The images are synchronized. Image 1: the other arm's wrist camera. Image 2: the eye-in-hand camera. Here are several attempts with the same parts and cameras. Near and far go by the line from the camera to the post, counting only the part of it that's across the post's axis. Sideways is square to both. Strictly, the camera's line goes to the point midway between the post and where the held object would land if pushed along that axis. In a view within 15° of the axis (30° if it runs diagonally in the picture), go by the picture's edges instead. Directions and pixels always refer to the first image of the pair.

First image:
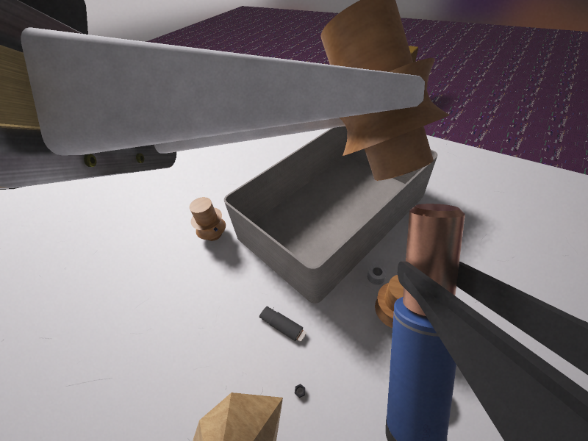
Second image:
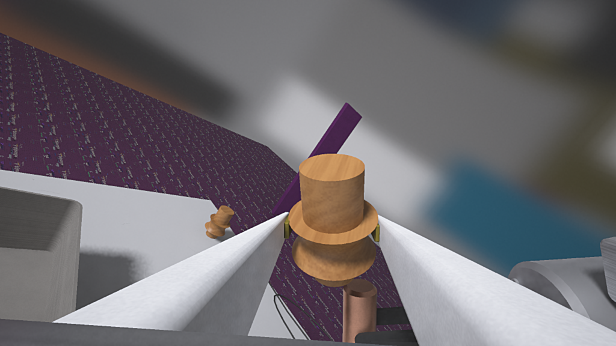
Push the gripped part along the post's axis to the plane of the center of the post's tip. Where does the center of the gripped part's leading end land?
(400, 200)

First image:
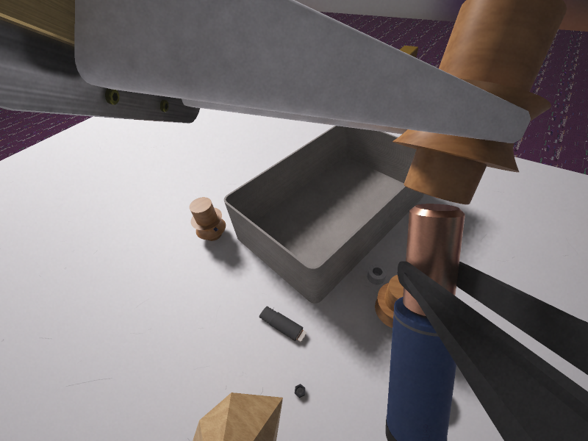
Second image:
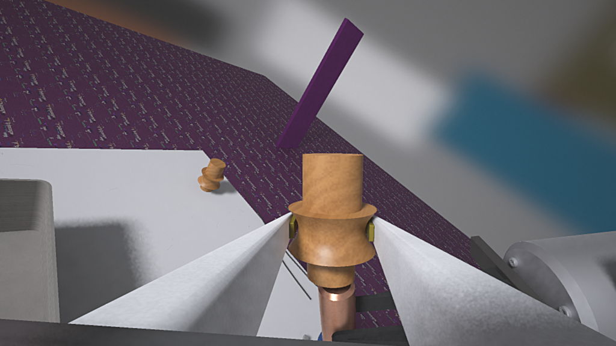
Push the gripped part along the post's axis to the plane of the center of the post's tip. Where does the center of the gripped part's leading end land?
(434, 205)
